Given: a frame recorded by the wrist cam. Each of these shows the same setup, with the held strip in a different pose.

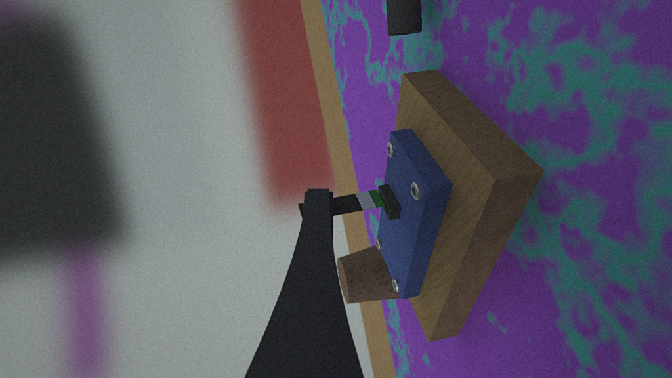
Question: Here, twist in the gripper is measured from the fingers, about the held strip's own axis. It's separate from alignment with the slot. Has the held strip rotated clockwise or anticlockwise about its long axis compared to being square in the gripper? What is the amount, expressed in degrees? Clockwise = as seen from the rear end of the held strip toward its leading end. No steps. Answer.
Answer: 0°
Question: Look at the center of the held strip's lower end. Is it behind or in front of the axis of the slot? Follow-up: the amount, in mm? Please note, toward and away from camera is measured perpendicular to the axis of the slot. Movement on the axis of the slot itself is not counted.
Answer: 5.2 mm in front
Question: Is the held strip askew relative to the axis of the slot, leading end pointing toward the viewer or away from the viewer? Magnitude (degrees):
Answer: 3° away
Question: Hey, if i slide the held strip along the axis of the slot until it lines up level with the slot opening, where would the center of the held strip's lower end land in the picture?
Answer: x=385, y=196

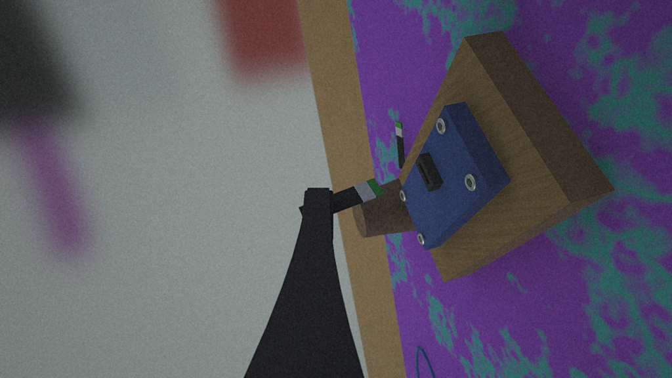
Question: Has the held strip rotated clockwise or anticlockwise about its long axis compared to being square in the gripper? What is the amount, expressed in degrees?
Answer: 1° clockwise
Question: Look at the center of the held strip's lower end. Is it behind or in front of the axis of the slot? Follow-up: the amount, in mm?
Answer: 1.9 mm in front
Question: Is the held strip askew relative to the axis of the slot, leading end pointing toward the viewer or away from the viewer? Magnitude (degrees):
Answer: 2° toward
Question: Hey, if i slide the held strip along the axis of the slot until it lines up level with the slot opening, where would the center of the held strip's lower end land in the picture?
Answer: x=425, y=174

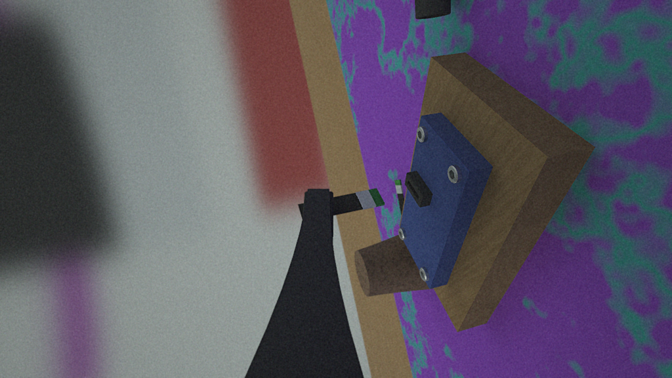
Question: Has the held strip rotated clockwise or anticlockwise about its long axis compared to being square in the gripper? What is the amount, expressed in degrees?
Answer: 0°
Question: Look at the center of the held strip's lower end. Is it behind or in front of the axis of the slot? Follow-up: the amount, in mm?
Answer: 0.0 mm
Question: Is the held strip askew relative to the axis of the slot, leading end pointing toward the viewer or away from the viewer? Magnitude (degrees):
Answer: 0°
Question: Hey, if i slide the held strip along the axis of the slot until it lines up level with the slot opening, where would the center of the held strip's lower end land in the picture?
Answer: x=412, y=189

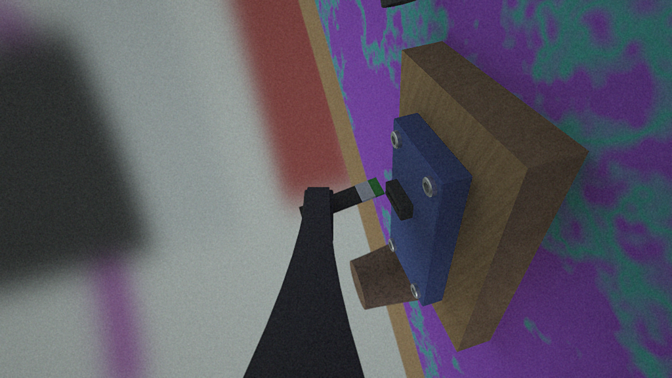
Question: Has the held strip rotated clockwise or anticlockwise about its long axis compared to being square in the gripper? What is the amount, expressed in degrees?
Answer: 0°
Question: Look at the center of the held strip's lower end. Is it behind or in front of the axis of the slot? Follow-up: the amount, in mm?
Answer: 9.1 mm behind
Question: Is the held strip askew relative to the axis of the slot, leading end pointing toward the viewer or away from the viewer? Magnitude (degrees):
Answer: 6° toward
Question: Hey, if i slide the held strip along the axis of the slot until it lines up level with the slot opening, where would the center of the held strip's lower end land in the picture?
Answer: x=381, y=185

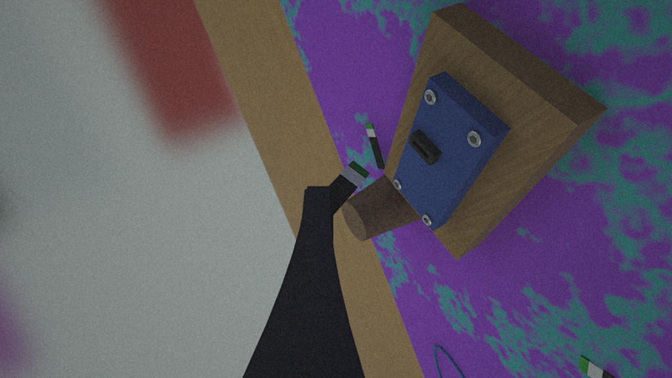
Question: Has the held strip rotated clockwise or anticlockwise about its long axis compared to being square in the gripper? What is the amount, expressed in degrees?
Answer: 20° clockwise
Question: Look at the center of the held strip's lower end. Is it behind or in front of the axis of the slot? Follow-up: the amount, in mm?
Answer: 9.4 mm behind
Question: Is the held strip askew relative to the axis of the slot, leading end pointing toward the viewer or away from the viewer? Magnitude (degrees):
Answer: 11° away
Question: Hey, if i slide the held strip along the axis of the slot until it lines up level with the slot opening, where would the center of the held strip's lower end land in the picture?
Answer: x=406, y=146

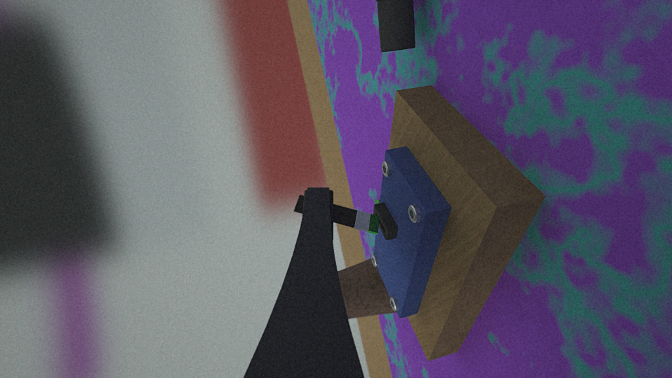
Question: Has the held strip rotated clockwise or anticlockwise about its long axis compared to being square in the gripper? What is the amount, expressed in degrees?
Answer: 3° anticlockwise
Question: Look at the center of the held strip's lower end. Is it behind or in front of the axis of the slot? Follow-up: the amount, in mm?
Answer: 7.4 mm in front
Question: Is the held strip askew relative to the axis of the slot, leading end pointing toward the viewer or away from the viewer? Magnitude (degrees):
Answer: 8° toward
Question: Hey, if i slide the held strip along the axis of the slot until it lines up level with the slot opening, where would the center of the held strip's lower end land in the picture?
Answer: x=385, y=223

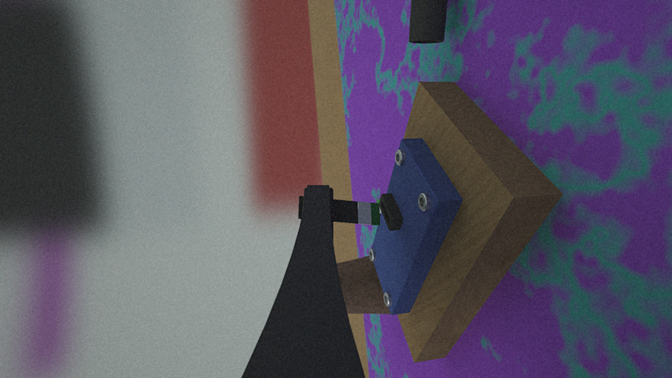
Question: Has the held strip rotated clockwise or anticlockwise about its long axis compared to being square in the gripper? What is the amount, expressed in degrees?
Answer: 25° clockwise
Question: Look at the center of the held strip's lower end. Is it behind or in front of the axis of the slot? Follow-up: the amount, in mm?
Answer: 1.2 mm behind
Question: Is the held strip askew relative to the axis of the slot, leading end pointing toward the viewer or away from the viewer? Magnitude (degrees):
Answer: 2° away
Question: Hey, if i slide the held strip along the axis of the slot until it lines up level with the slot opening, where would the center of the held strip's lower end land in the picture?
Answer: x=384, y=214

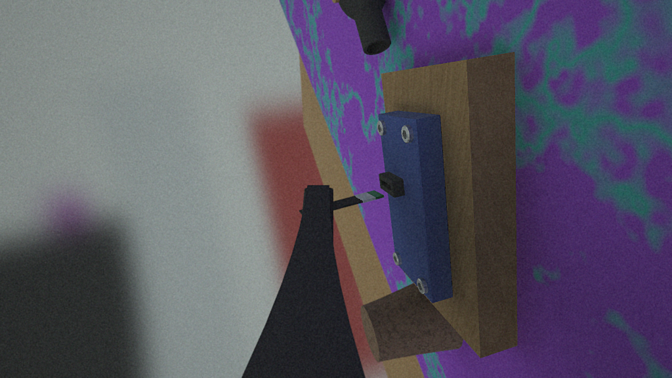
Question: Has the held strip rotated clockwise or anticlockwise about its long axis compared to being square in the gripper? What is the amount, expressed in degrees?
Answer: 29° anticlockwise
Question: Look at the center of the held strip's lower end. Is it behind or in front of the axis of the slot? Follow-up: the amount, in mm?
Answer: 3.3 mm behind
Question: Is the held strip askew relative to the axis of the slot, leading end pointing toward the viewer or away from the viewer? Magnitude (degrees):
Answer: 5° away
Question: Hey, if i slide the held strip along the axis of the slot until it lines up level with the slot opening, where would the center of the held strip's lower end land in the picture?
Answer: x=384, y=192
